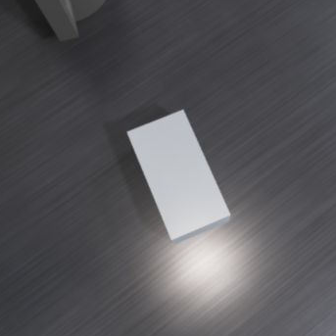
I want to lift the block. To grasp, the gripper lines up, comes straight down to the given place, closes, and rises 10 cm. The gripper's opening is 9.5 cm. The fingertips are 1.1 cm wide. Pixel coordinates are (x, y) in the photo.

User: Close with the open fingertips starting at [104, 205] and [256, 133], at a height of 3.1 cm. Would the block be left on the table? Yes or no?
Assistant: Yes
